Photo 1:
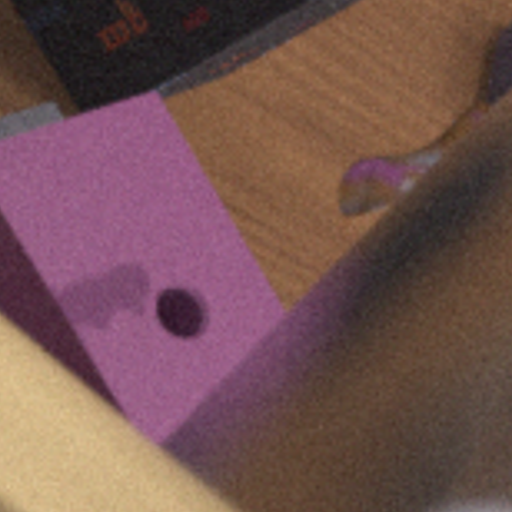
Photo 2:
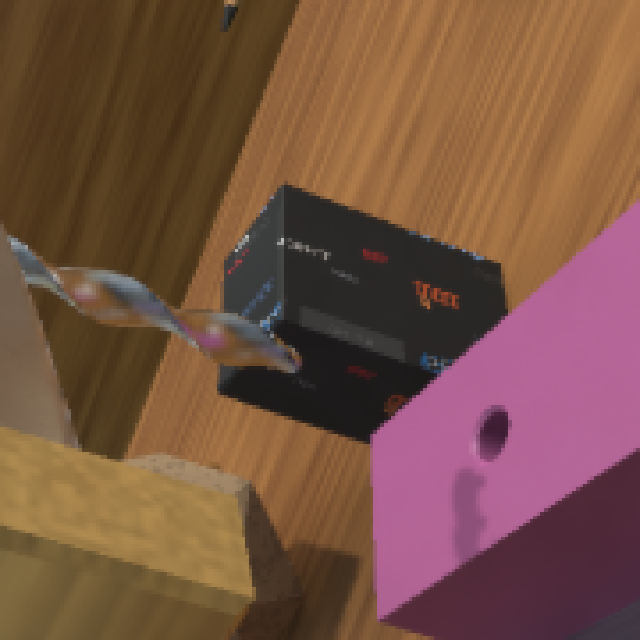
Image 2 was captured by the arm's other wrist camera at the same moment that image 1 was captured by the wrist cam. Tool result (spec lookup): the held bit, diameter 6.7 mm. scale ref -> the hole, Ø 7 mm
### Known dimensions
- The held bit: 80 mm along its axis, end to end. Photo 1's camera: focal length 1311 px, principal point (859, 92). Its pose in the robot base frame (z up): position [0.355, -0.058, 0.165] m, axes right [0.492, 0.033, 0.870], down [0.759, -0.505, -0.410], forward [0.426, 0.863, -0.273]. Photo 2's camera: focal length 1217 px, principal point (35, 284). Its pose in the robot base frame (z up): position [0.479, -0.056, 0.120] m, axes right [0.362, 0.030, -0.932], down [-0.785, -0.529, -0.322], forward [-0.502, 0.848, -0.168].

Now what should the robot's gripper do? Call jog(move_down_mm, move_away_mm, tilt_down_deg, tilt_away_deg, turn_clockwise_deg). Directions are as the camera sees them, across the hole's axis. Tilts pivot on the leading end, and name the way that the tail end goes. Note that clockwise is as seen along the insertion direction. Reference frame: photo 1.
jog(3.7, -3.7, -2, 2, 0)
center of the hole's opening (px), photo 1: (182, 310)
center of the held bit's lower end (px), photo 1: (347, 195)
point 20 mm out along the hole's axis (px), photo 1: (300, 251)
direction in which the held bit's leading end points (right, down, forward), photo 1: [-0.88, 0.37, 0.29]
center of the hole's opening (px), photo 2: (489, 434)
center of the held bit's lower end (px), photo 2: (290, 361)
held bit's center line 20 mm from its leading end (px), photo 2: (151, 312)
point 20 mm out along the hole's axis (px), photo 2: (352, 387)
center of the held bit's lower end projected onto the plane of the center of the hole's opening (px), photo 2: (470, 423)
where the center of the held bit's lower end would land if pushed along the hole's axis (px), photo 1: (188, 275)
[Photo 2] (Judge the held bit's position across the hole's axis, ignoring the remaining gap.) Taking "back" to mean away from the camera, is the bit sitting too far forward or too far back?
too far back
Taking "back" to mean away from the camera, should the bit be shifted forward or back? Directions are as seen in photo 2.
forward
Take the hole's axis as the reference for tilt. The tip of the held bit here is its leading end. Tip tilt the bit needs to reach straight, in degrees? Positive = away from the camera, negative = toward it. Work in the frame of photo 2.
-2.5°
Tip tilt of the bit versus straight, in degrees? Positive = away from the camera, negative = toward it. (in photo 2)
+2.5°
